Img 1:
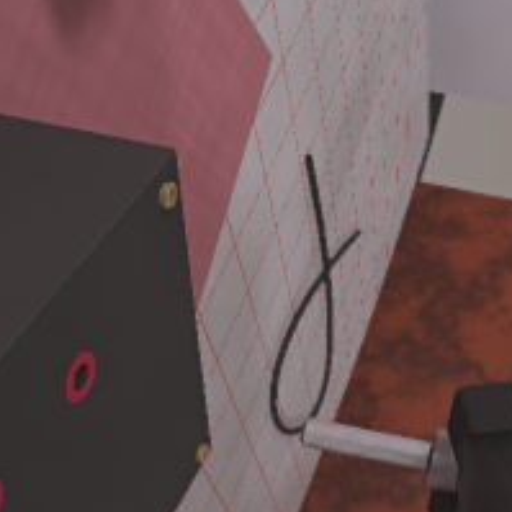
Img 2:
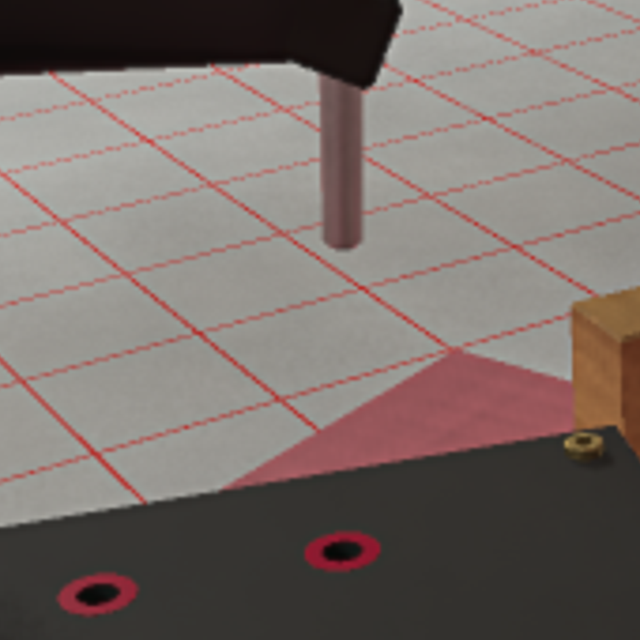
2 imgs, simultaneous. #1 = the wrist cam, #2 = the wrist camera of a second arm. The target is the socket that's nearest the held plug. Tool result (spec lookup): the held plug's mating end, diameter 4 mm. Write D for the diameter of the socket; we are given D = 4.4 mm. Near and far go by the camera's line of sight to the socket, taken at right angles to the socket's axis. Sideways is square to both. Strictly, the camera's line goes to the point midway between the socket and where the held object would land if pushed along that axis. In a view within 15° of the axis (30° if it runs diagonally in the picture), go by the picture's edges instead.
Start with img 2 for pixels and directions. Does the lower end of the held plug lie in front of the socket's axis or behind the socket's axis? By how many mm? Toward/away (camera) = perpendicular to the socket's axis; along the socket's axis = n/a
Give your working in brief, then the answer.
Img 2: tip at [342, 244], socket at [342, 551]
Img 1: tip at [302, 430], socket at [81, 377]
Let g be the gap along the axis, d the offset away from img 2's camera, and s the offset to the right in img 2
s ≈ 3.1 mm
In img 2 it looks 29.3 mm out along the axis: 0.87 g + 0.5 d = 29.3
In img 1 it looks 30.7 mm out along the axis: 0.89 g - 0.34 d + 0.31 s = 30.7
Solving: g = 33.5 mm, d = 0.3 mm
Answer: behind, 0.3 mm

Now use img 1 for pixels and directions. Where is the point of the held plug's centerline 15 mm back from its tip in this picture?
[410, 453]

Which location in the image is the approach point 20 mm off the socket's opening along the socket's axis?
[202, 418]

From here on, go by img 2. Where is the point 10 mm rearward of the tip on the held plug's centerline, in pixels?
[341, 144]

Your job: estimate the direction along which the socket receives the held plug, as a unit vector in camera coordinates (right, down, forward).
[0.03, 0.84, 0.54]

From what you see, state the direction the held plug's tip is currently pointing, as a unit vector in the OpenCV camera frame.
[-0.05, 0.85, 0.52]

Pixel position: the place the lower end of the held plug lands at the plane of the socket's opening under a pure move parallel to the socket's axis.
[371, 547]

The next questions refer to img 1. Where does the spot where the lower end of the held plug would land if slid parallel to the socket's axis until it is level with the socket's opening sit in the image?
[91, 363]
